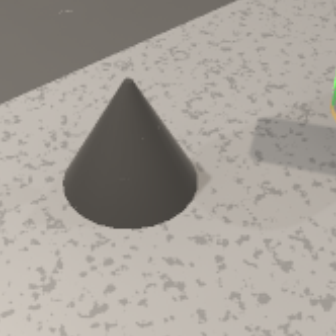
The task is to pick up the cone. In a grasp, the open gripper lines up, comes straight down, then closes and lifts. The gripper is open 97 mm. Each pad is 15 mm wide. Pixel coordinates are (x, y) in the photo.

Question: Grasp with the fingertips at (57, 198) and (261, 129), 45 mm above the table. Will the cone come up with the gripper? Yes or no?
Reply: No
